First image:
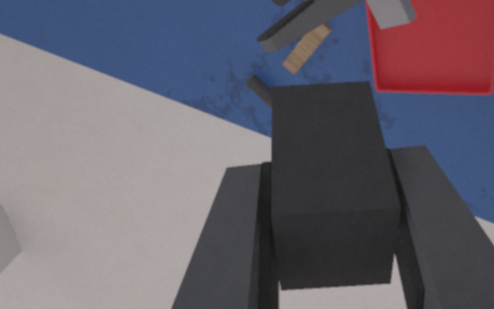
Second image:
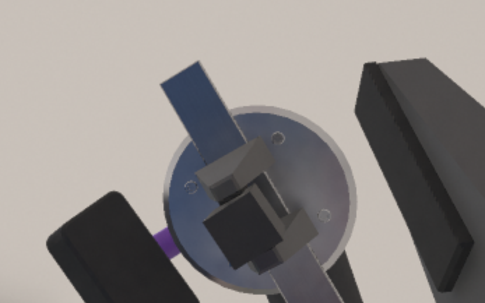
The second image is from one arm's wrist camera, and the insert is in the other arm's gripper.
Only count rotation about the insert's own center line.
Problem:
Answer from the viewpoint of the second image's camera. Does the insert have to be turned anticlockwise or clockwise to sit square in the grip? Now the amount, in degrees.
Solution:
Clockwise, 4.0°
